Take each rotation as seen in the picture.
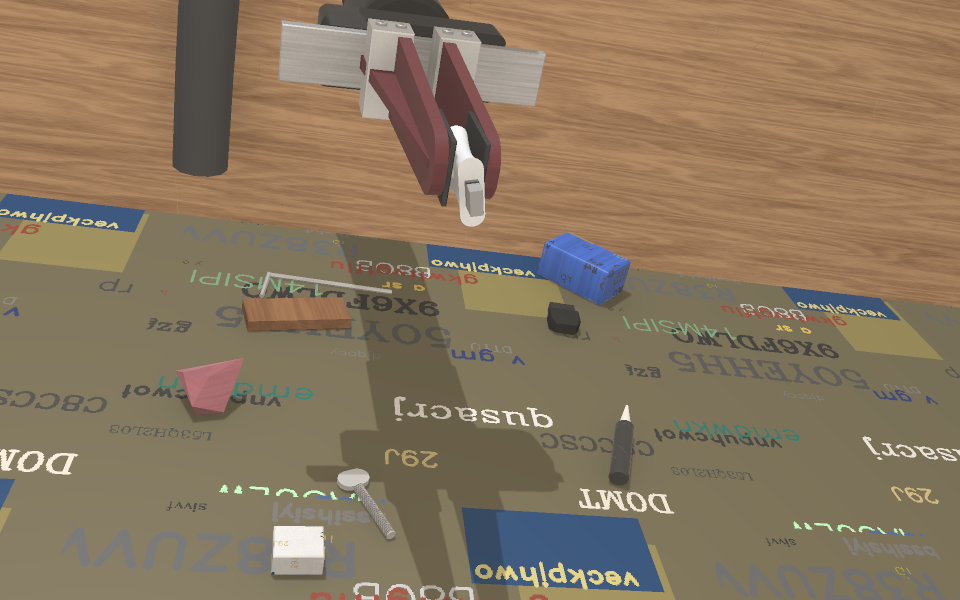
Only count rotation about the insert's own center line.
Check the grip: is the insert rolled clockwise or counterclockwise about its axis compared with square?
Counterclockwise
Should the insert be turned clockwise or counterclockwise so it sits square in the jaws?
Clockwise
